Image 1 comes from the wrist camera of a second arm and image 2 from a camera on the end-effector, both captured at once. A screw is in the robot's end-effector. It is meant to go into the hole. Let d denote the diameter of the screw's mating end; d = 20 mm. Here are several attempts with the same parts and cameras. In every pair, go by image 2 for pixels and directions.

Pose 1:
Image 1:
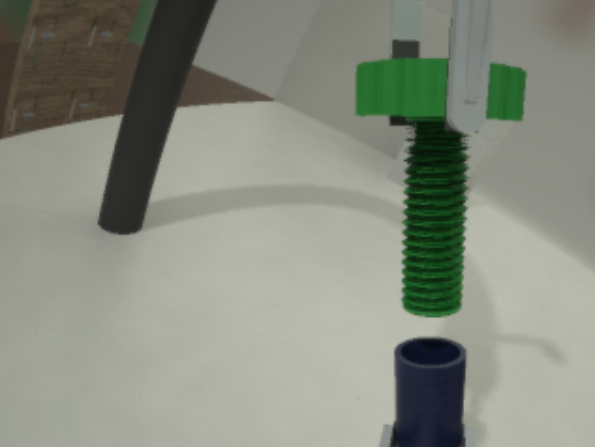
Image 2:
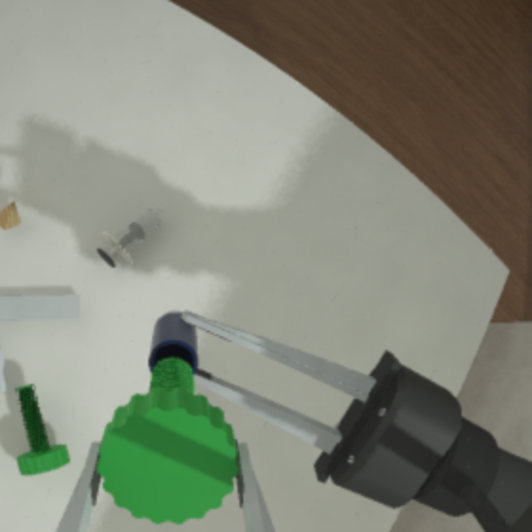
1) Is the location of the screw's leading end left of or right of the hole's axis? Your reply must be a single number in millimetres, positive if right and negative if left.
0
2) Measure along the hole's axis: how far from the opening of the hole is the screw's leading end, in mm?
16 mm

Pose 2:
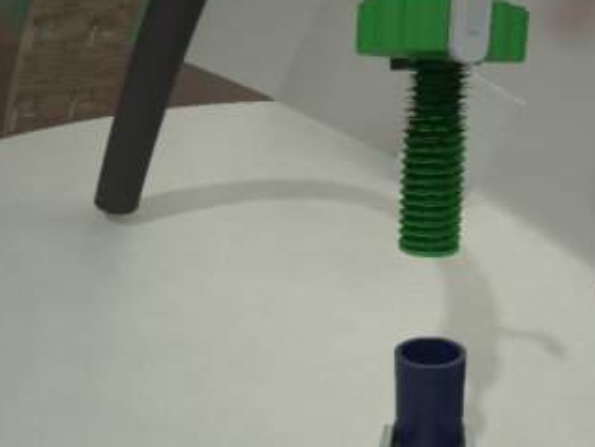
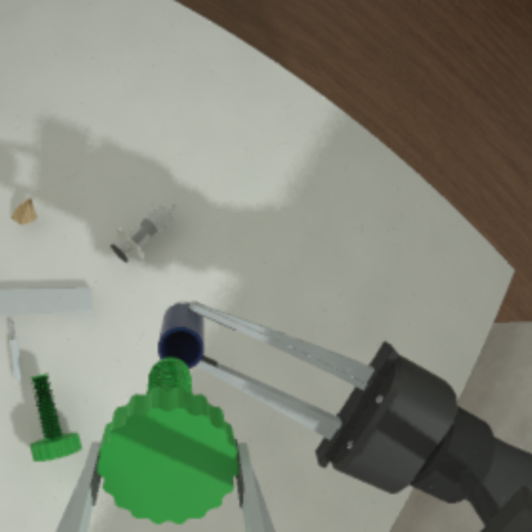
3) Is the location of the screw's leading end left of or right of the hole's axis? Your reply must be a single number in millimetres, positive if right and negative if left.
-4
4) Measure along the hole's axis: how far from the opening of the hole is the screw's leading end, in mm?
35 mm

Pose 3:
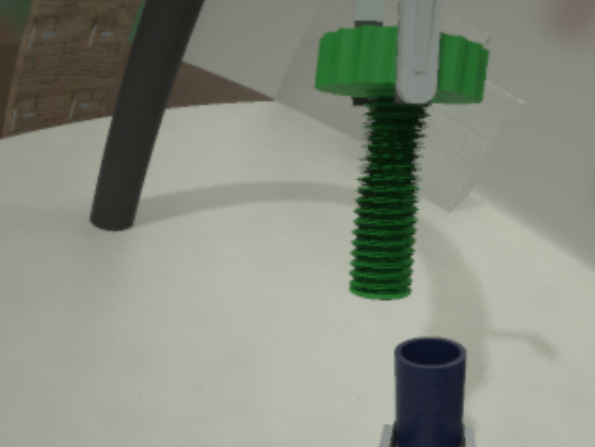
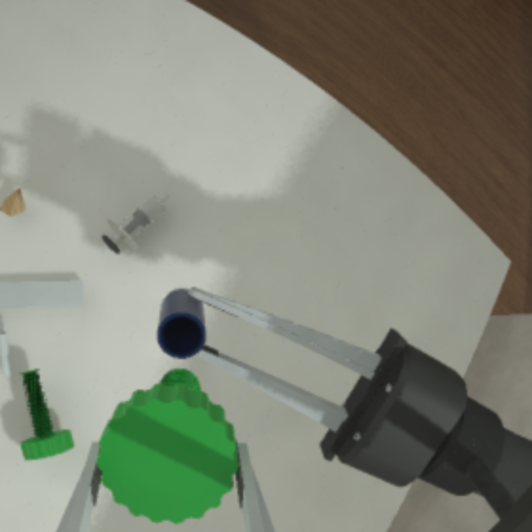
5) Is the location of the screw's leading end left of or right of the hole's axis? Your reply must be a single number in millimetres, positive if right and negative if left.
0
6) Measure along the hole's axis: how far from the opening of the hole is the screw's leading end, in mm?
23 mm

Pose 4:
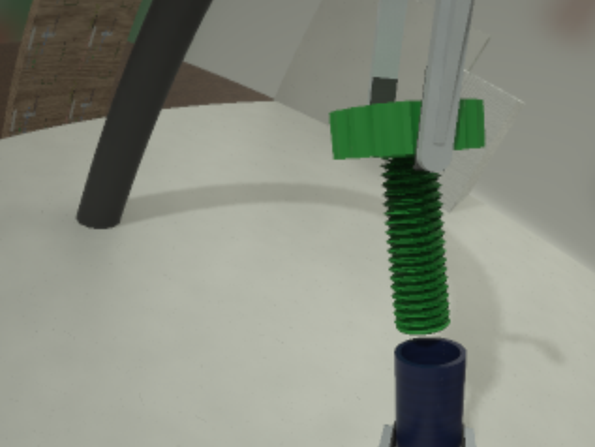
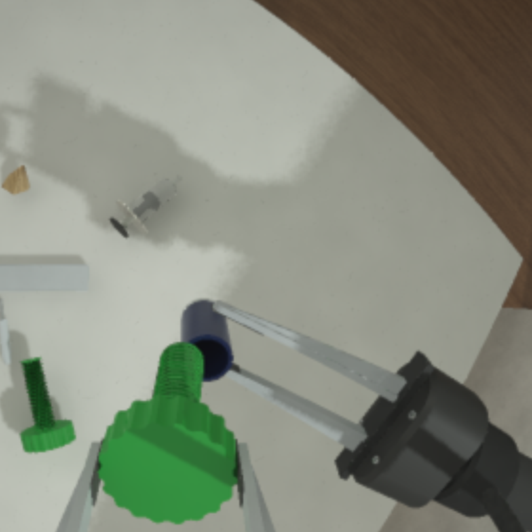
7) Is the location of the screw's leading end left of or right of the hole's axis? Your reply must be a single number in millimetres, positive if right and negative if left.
-11
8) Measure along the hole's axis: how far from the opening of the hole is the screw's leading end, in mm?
5 mm

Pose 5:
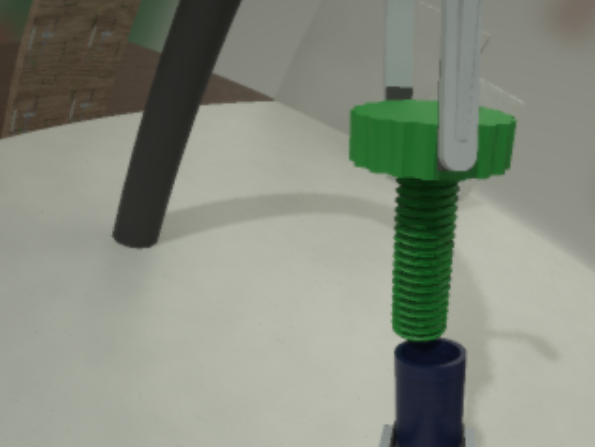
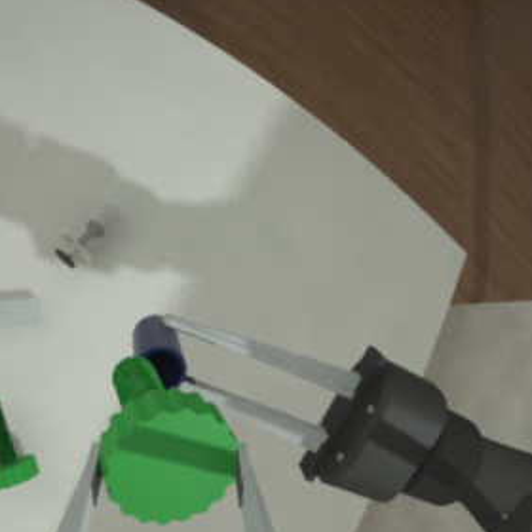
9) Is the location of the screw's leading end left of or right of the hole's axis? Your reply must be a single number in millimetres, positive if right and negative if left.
-13
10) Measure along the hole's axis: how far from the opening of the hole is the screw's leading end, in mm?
4 mm

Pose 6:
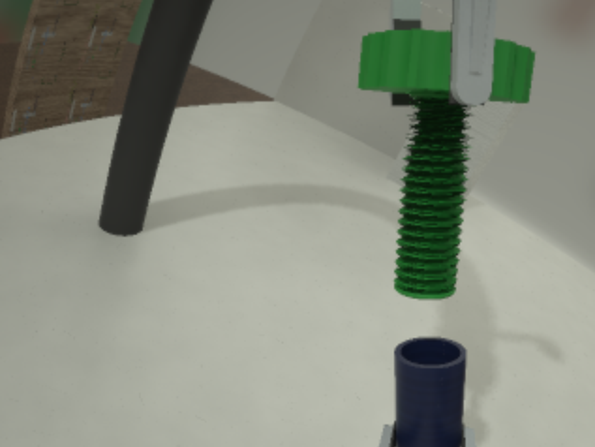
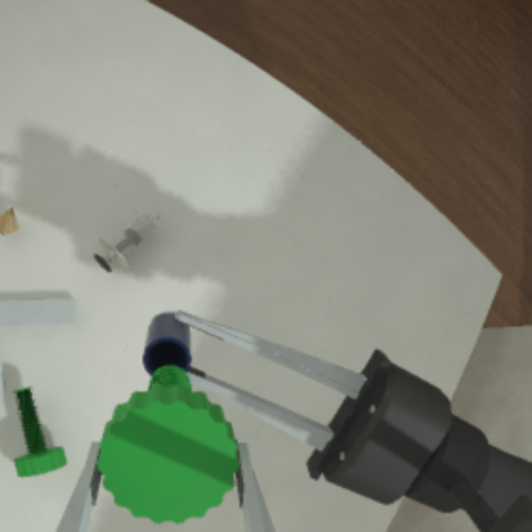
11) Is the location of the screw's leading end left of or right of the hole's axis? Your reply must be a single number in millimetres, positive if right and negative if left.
2
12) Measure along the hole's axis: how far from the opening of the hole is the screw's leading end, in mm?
23 mm
